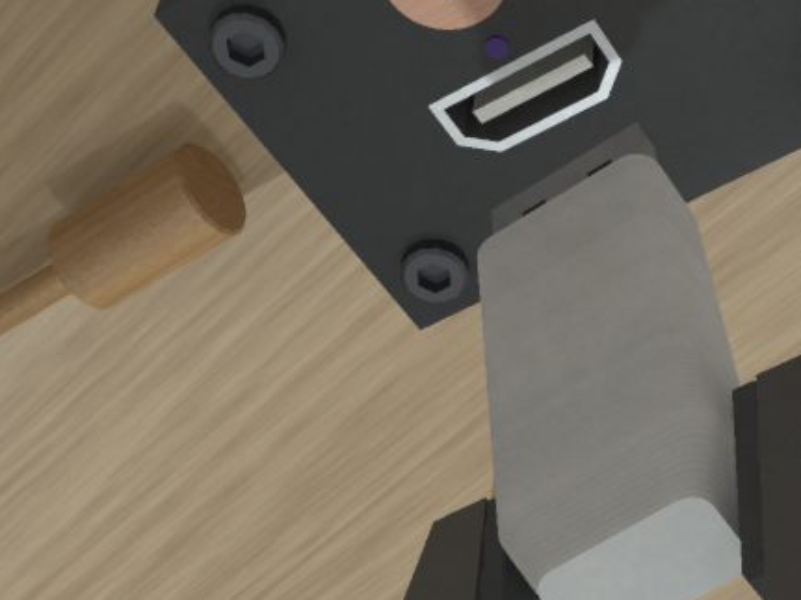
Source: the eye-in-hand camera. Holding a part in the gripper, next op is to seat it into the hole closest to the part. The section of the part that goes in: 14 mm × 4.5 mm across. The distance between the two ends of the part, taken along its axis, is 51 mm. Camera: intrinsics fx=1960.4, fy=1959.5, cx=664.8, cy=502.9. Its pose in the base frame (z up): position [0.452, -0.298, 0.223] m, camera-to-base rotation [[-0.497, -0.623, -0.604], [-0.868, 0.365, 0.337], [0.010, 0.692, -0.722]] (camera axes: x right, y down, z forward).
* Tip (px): (577, 186)
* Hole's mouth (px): (531, 94)
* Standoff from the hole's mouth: 10.9 mm
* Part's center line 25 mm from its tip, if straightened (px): (570, 384)
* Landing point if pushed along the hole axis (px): (580, 112)
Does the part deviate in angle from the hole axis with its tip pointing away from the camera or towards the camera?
Away
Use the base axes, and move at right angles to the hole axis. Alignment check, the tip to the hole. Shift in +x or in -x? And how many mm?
3.6 mm +x
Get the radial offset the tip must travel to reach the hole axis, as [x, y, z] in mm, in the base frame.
[3.6, 2.6, 0.0]
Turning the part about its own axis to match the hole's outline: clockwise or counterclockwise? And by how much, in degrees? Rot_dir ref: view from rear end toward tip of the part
0.9° clockwise
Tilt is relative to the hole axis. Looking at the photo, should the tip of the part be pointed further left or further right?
It should be pointed further right.
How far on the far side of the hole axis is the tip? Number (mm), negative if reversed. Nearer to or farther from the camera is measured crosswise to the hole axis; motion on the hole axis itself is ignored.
1.5
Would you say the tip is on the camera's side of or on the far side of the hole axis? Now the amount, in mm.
1.5 mm to the far side
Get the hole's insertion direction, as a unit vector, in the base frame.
[0.00, 0.00, -1.00]
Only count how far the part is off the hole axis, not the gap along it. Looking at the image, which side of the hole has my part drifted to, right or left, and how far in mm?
Right, 4.2 mm
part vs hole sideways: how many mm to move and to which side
4.2 mm, left
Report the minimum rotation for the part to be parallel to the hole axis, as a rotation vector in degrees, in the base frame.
[-9, -3, 0]
